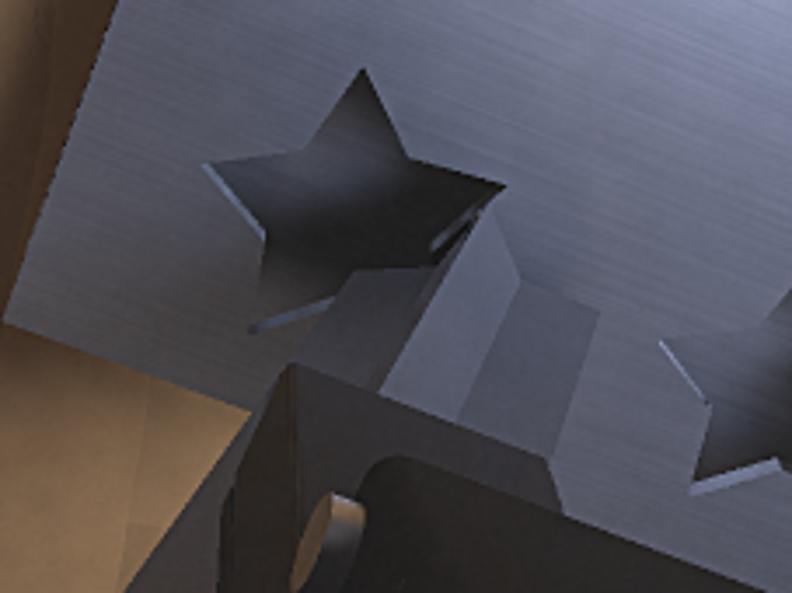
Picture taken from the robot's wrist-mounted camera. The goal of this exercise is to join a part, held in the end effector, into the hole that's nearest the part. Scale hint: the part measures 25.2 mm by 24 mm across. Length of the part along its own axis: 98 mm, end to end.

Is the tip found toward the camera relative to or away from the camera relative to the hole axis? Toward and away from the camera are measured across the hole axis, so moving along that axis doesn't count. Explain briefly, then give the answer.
Tip at [471, 329], hole at [350, 222]
Gap along the axis ≈ 4.2 mm
Pushed straight in, it lands at [468, 313]
Its miss has a component of 101.6 px away from the camera
Scale that way ≈ 9.19 px/mm
Offset = 101.6 / 9.19 = 11.1 mm
Answer: Away
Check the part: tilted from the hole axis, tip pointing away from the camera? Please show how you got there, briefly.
Tip at [471, 329]
20 mm back along its center line: [438, 394]
If it were straight, that would be at [483, 414]
The difference has a component of 21.5 px toward the camera
At about 9.73 px/mm, that's 21.5 / 9.73 = 2.2 mm
Its tail end leans asin(2.2 / 20) = 6° that way, so its tip points away from the camera
Answer: Yes
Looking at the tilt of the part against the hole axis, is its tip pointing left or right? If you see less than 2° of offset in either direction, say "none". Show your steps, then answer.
Tip at [471, 329]
20 mm back along its center line: [438, 394]
If it were straight, that would be at [483, 414]
The difference has a component of 43.4 px left
At about 10.81 px/mm, that's 43.4 / 10.81 = 4.0 mm
Its tail end leans asin(4.0 / 20) = 12° that way, so its tip points right
Answer: Right
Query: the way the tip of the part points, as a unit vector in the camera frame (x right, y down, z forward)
[0.23, -0.38, 0.89]
